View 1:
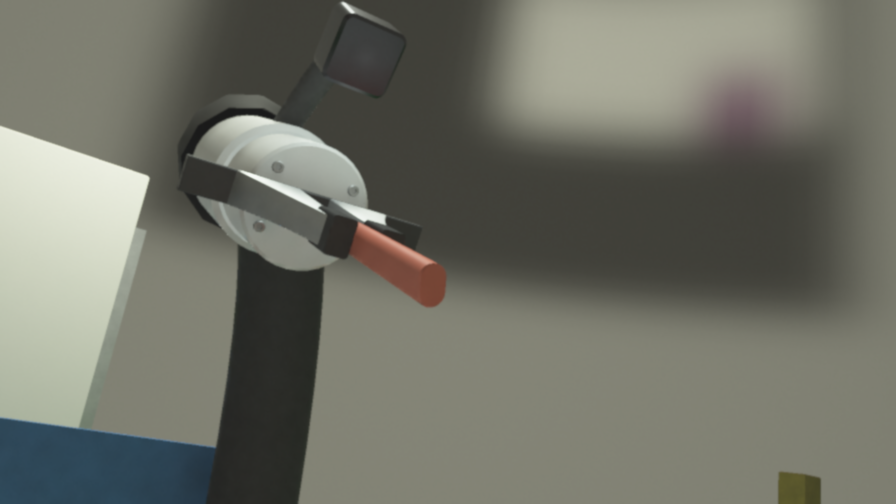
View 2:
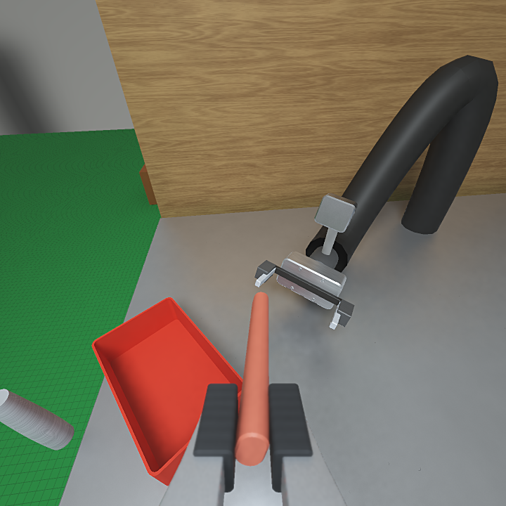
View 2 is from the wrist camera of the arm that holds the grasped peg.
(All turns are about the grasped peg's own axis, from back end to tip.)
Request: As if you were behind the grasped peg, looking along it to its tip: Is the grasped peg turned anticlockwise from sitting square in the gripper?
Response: no
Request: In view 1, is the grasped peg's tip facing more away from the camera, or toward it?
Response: toward
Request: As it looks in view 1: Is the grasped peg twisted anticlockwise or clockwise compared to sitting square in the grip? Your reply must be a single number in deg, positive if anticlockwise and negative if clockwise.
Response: +15
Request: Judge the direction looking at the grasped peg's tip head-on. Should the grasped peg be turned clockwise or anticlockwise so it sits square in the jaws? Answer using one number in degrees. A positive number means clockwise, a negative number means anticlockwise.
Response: +15
